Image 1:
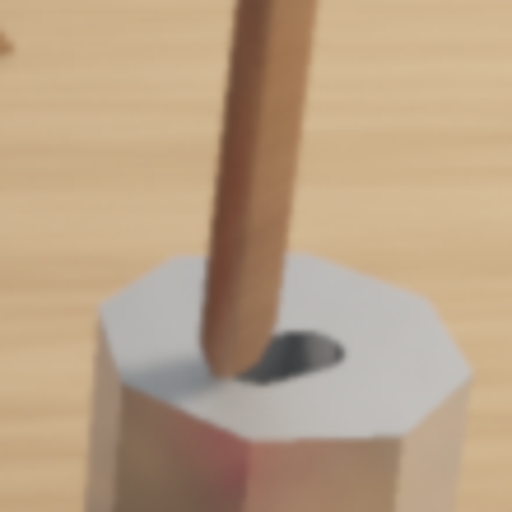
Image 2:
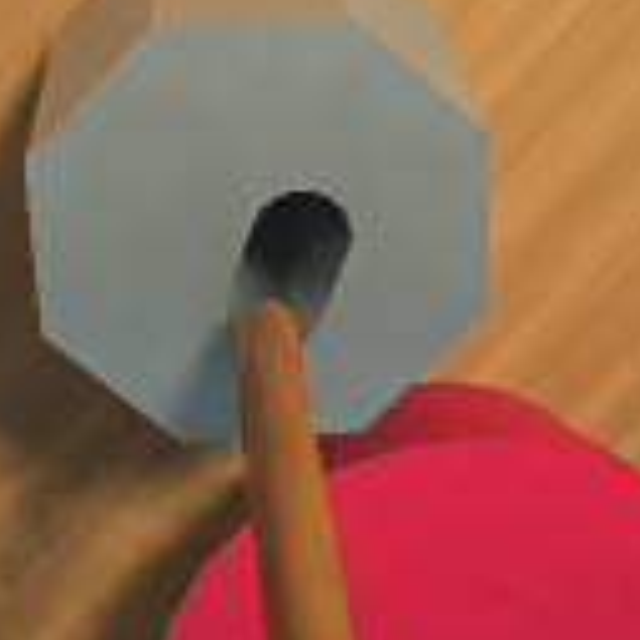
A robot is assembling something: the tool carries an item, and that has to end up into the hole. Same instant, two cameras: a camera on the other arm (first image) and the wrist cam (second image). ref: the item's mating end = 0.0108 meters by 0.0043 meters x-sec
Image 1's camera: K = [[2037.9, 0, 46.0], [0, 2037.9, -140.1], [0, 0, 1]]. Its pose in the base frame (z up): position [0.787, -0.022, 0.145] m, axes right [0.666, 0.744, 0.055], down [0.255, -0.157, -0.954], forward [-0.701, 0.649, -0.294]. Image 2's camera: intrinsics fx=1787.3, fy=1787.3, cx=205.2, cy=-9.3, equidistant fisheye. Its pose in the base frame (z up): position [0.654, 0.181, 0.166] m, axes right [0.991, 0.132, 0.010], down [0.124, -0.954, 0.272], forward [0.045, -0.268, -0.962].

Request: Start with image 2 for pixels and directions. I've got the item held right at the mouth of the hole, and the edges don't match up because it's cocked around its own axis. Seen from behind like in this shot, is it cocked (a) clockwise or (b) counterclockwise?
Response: b
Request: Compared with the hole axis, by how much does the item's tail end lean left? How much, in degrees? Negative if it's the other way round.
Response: -1.8
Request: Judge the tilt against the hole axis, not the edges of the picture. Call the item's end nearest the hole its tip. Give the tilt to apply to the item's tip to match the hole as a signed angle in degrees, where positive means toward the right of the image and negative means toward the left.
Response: +1.8°
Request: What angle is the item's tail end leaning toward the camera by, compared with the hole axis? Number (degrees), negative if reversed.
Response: -0.8
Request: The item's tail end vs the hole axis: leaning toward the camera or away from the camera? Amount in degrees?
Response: away, 0.8°
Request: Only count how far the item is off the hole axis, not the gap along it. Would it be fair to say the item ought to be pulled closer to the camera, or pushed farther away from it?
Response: pulled
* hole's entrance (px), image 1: (281, 356)
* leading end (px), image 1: (234, 365)
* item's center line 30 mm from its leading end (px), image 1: (266, 94)
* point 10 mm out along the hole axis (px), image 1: (290, 269)
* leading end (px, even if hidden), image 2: (261, 337)
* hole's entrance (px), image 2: (287, 273)
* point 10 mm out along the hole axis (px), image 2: (294, 329)
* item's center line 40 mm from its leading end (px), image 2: (306, 636)
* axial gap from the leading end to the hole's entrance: 0.5 mm
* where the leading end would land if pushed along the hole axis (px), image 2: (260, 334)
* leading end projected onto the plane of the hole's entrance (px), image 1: (233, 369)
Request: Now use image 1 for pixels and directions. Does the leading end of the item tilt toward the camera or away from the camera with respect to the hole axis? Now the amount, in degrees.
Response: away, 1.5°
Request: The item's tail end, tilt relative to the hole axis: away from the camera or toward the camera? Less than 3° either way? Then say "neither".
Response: neither
